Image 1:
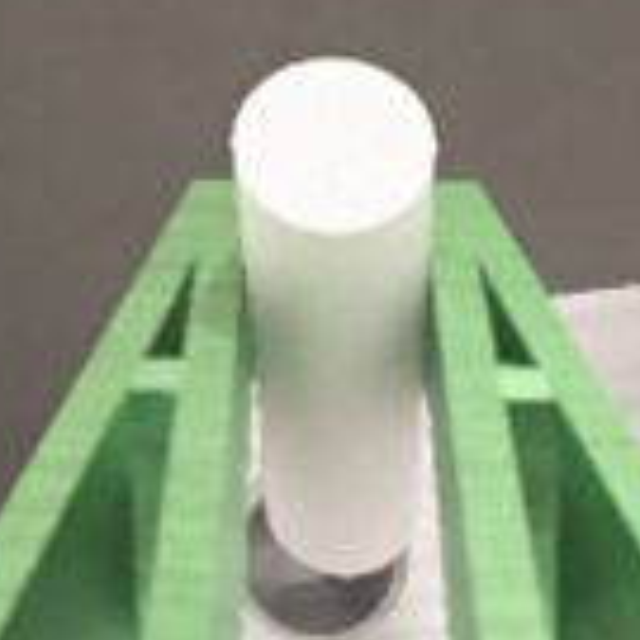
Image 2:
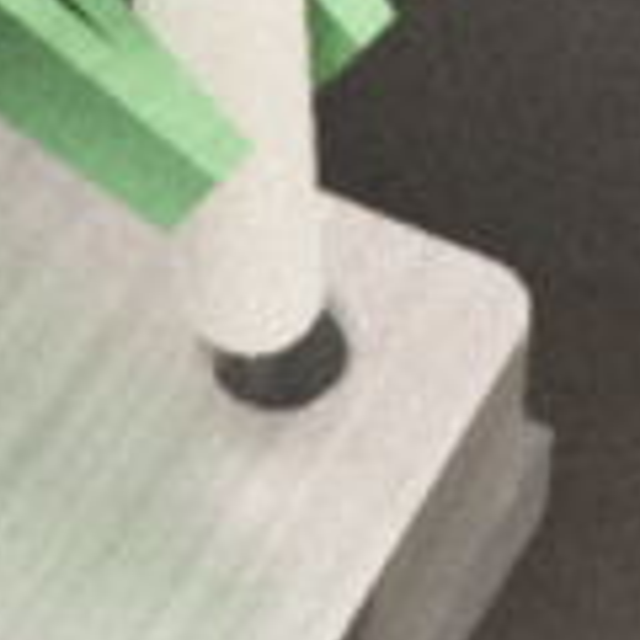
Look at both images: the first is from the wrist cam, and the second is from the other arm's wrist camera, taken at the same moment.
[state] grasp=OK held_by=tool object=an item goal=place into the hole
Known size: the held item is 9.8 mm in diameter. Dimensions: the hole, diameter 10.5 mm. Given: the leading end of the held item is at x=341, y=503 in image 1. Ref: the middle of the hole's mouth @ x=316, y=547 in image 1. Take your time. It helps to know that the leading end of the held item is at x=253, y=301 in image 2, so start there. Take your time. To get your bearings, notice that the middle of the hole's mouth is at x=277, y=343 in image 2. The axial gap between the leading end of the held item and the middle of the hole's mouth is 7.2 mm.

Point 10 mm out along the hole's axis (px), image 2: x=267, y=264
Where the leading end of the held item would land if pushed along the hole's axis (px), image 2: x=260, y=357
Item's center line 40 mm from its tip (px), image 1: x=333, y=148

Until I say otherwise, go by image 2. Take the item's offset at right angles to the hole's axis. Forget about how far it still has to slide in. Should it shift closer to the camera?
No

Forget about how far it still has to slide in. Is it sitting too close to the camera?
Yes
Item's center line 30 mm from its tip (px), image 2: x=219, y=9
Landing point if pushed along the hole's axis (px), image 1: x=341, y=551
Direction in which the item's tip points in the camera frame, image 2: [0.08, 0.59, 0.81]

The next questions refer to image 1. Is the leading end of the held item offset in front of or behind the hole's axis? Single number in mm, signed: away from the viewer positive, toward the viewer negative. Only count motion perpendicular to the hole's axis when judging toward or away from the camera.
-0.2
